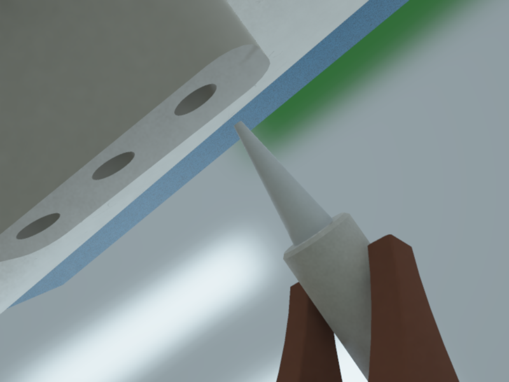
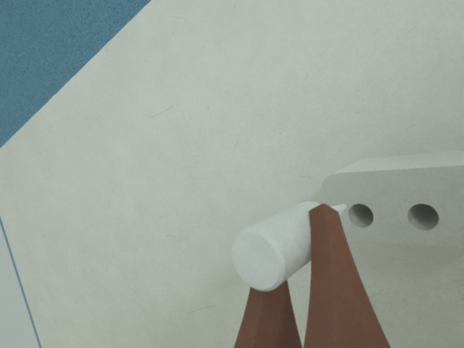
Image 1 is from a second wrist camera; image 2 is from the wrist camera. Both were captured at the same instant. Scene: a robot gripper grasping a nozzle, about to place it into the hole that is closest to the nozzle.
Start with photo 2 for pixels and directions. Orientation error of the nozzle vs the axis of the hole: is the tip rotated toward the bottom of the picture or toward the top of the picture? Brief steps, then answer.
Tip at (343, 206)
50 mm back along its center line: (290, 238)
If it were straight, that would be at (290, 245)
The difference has a component of 7.0 px toward the top of the picture
At about 2.64 px/mm, that's 7.0 / 2.64 = 2.7 mm
Its rear end leans asin(2.7 / 50) = 3° that way, so its tip points toward the bottom of the picture
Answer: down
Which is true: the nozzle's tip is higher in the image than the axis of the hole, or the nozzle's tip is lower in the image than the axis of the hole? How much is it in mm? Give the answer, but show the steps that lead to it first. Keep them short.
Tip at (343, 206), hole at (360, 215)
Gap along the axis ≈ 8.8 mm
Pushed straight in, it lands at (350, 201)
Its miss has a component of 11.9 px toward the top of the picture
Scale that way ≈ 1.98 px/mm
Offset = 11.9 / 1.98 = 6.0 mm
Answer: 6.0 mm higher
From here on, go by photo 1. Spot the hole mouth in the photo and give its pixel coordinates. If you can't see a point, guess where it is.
(195, 100)
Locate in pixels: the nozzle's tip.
(237, 123)
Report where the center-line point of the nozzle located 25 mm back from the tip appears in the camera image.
(296, 207)
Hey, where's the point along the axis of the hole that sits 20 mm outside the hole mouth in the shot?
(244, 169)
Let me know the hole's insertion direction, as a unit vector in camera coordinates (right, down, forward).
[-0.57, -0.82, 0.10]
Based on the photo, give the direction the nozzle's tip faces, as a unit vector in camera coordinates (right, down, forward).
[-0.57, -0.82, 0.05]
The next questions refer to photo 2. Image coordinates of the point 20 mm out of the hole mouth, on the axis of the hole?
(345, 229)
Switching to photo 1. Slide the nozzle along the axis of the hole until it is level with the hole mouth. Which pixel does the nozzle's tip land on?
(217, 94)
